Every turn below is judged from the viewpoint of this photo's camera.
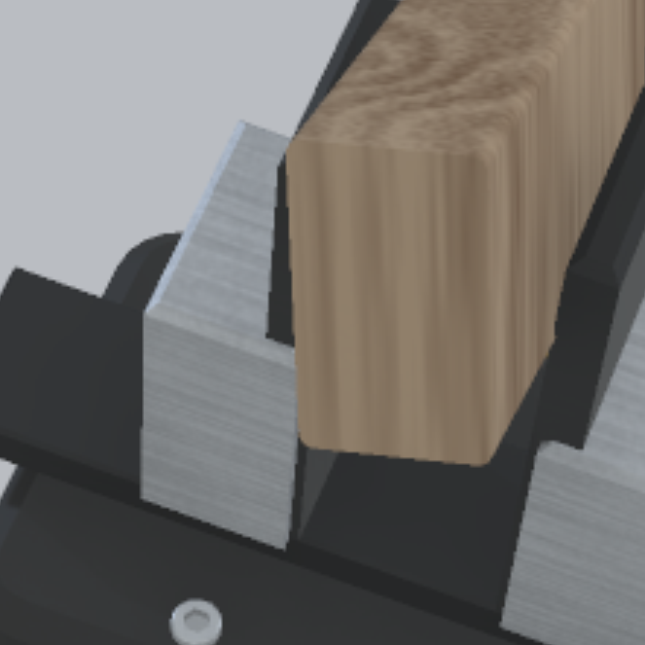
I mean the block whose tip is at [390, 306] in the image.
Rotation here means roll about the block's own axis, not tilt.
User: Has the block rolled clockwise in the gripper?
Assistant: No
